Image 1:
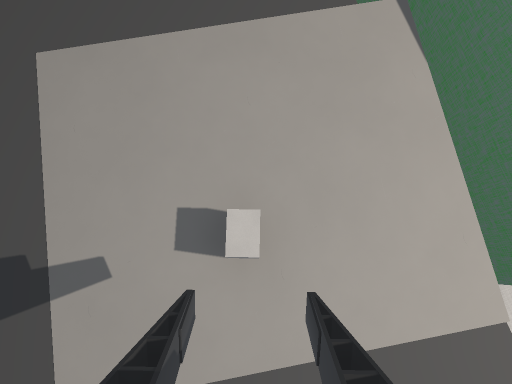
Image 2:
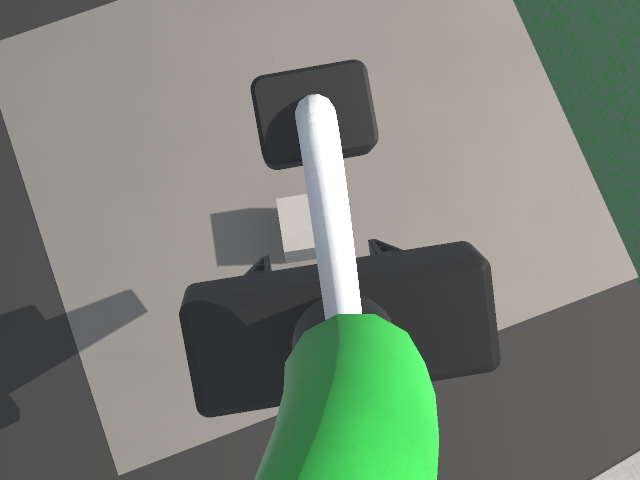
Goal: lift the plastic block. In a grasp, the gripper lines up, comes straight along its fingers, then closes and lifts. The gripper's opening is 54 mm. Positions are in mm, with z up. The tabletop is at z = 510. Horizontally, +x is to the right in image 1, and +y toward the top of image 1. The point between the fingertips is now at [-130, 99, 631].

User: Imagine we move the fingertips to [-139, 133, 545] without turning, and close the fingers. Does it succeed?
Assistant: Yes

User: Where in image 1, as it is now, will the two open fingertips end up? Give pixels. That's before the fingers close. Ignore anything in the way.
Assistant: [203, 244] and [275, 245]

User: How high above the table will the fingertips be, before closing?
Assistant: 35 mm
